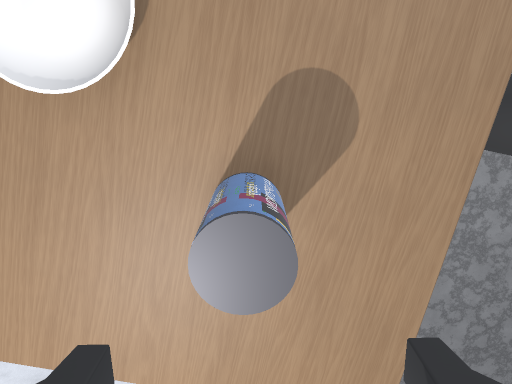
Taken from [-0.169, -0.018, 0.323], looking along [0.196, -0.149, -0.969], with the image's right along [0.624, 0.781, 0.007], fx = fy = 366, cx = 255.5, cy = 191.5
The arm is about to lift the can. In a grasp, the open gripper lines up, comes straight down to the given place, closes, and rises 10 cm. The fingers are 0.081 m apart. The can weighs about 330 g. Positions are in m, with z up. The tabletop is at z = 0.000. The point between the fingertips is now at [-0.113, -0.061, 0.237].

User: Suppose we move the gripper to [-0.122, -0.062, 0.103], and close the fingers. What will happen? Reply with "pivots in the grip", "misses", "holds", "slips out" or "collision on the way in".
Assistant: slips out

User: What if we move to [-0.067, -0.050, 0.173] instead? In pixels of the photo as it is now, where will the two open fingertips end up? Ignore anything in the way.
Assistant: [249, 322] and [424, 318]

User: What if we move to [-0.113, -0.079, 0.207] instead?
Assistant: [108, 333] and [331, 329]

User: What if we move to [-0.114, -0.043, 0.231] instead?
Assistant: [163, 316] and [448, 310]

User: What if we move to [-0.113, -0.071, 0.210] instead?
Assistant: [120, 327] and [351, 322]
